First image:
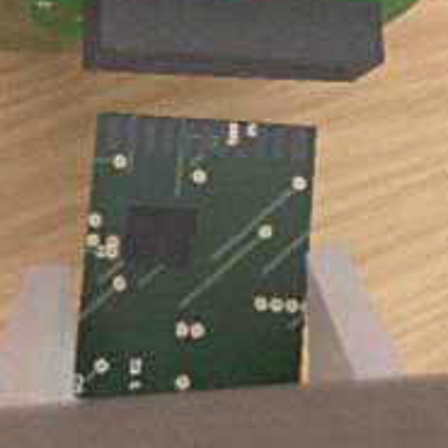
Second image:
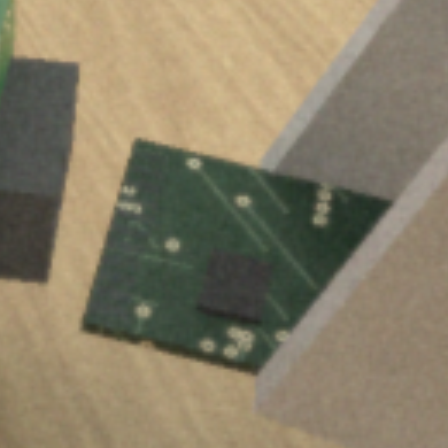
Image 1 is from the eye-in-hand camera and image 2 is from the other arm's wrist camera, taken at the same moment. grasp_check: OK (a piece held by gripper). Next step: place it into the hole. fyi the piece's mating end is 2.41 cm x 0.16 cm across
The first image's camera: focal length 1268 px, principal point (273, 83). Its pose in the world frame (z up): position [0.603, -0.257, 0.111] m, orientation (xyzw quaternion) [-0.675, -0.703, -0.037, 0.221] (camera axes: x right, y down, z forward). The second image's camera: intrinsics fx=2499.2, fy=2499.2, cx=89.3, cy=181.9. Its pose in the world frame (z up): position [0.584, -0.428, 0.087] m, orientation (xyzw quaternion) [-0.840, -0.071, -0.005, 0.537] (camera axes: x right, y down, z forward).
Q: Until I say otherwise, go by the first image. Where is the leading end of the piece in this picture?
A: (207, 119)
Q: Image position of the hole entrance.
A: (235, 66)
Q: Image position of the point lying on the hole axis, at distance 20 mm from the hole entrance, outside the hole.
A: (244, 253)
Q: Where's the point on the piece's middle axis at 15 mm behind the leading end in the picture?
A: (196, 257)
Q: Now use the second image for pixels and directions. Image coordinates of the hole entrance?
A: (65, 168)
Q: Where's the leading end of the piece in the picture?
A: (107, 231)
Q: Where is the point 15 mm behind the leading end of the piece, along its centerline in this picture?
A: (261, 269)
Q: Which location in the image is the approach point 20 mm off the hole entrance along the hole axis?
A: (274, 190)
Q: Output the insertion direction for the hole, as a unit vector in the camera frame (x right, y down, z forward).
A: [-0.99, -0.10, 0.02]
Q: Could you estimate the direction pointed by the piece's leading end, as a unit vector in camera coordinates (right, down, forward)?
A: [-0.97, -0.24, 0.06]
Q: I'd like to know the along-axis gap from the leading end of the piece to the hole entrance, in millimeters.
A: 4.7
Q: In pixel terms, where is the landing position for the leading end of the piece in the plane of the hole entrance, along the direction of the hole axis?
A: (59, 226)
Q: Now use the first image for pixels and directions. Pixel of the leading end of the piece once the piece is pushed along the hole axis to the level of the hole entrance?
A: (206, 78)
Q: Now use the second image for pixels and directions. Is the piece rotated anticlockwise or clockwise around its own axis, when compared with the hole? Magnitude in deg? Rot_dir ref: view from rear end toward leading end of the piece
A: 22.7 degrees anticlockwise
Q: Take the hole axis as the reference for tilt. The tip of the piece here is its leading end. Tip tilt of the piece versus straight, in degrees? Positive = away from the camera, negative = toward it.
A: +1.8°
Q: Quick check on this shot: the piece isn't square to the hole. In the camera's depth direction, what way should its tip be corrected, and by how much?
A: Toward the camera, 1.8°
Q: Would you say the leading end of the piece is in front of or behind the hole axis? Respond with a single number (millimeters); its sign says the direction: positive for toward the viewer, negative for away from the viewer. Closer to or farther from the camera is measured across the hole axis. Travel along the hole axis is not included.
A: -0.9
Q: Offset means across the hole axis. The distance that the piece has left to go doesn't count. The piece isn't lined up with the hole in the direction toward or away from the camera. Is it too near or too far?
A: Too far
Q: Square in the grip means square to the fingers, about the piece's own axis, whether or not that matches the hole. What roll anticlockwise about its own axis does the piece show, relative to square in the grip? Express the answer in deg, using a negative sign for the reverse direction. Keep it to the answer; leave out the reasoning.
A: 5.3
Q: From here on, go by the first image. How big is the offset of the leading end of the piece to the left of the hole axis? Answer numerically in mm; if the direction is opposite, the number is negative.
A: 3.3
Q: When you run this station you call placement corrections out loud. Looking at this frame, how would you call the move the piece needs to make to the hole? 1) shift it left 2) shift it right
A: 2
